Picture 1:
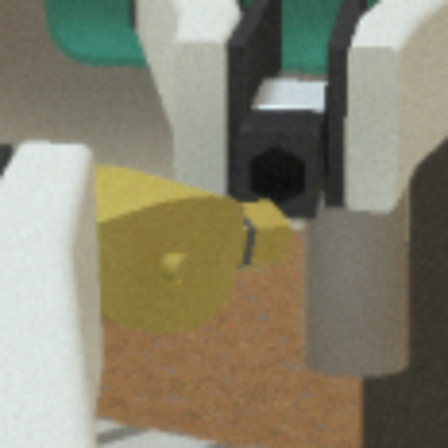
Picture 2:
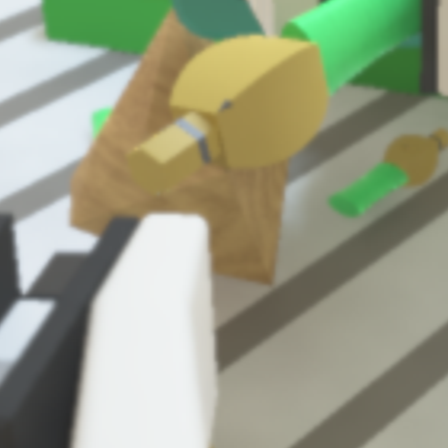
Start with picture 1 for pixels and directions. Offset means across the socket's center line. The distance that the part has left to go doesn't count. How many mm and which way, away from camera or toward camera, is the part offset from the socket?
3.1 mm toward the camera.

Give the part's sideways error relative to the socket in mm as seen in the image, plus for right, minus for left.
+0.9 mm

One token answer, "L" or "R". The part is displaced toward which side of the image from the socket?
R

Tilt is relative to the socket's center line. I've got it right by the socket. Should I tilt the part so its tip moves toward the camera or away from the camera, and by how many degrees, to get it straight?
Tip toward the camera, 3°

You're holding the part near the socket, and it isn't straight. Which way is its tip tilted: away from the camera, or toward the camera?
away

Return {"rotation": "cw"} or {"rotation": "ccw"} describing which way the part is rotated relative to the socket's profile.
{"rotation": "cw"}

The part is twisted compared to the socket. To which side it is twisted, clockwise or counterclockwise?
Clockwise

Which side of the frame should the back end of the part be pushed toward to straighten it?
Right
